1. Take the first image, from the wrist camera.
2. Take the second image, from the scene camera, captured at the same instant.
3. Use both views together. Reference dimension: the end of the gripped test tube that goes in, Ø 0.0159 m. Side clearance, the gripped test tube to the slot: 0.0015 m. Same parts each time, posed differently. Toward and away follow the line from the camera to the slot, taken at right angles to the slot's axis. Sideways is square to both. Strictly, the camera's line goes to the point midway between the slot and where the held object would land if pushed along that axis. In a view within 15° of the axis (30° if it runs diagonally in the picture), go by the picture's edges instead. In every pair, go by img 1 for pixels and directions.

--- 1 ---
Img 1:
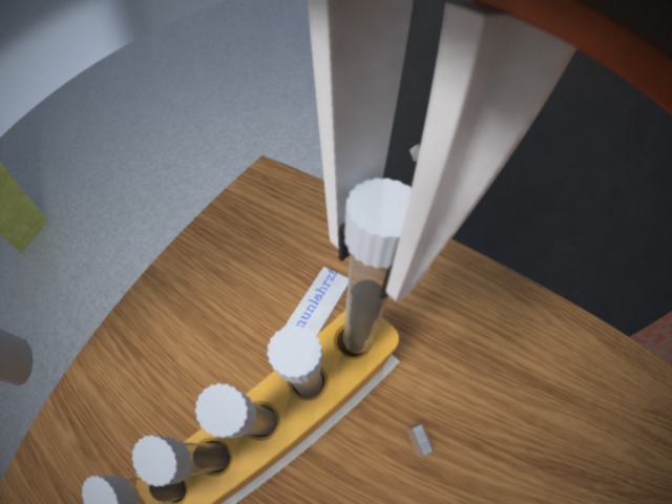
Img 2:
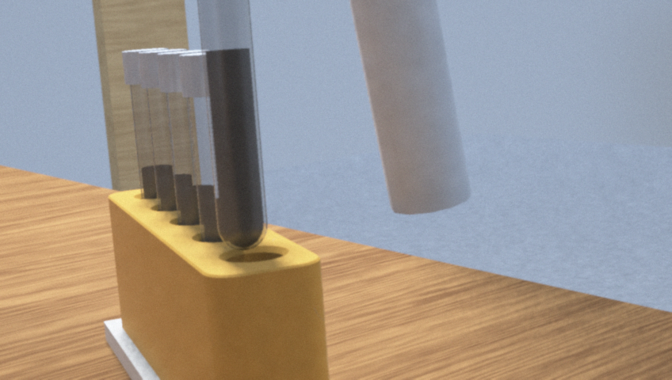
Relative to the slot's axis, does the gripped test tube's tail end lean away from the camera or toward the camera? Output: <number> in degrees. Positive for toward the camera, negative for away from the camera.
0
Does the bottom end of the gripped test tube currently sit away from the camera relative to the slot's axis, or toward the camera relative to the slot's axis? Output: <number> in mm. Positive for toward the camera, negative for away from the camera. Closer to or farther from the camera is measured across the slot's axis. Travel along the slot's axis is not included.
2
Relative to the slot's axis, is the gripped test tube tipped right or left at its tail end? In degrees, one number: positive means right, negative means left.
0
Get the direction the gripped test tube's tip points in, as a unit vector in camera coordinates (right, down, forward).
[-0.01, 0.55, 0.84]

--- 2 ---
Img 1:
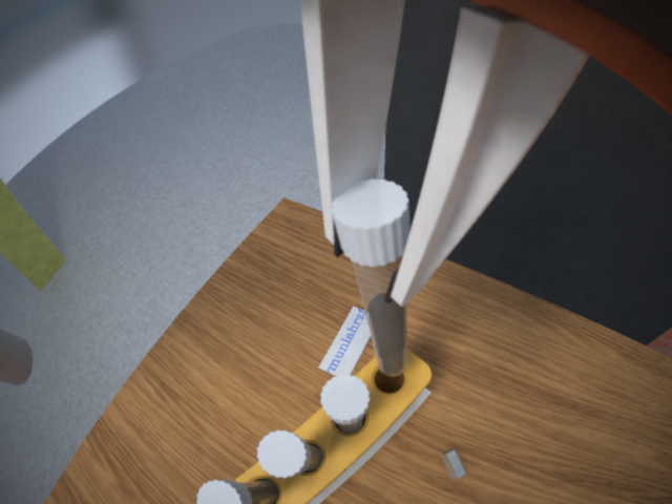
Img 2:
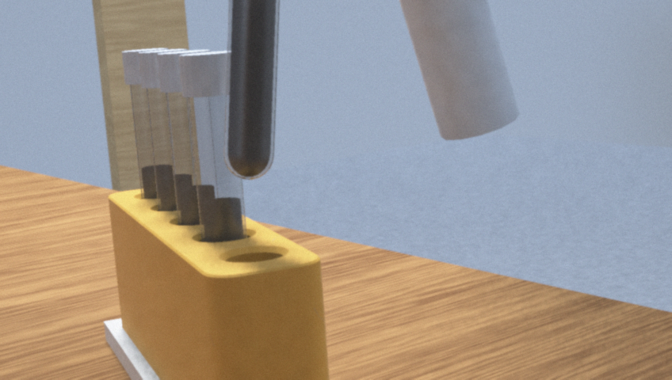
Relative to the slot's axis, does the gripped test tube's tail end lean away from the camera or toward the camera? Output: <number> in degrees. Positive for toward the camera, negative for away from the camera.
-1
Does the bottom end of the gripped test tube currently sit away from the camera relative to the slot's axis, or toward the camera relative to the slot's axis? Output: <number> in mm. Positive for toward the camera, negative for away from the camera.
0
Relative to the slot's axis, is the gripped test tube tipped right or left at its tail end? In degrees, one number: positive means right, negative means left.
-8
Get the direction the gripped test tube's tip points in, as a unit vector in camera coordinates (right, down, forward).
[0.20, 0.66, 0.73]

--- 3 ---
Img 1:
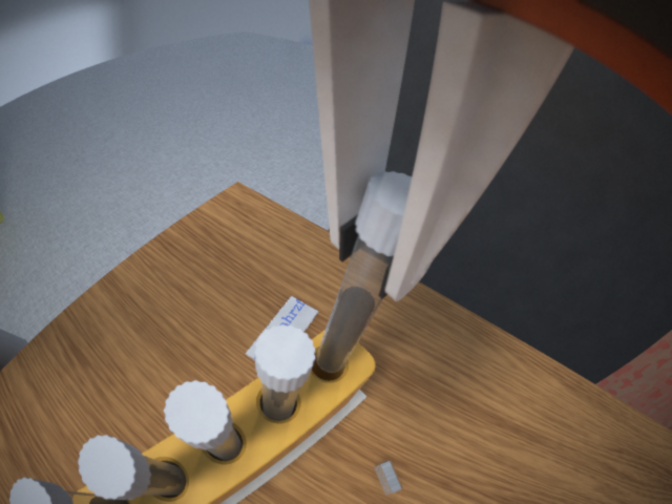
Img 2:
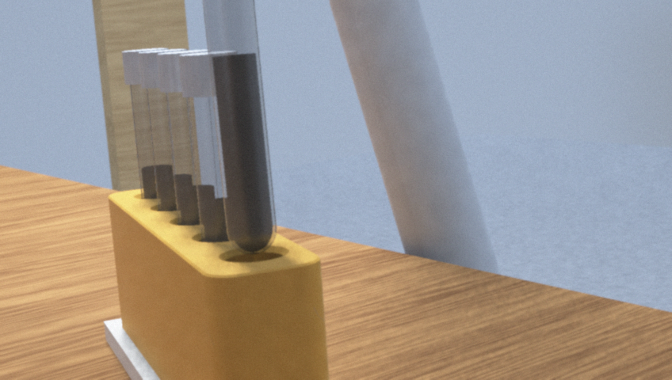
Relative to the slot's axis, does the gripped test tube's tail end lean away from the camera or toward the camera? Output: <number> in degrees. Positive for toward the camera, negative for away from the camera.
1
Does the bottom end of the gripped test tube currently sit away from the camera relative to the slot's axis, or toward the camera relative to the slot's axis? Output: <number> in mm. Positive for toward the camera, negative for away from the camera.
0
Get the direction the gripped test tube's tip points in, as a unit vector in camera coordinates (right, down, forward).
[-0.19, 0.66, 0.73]
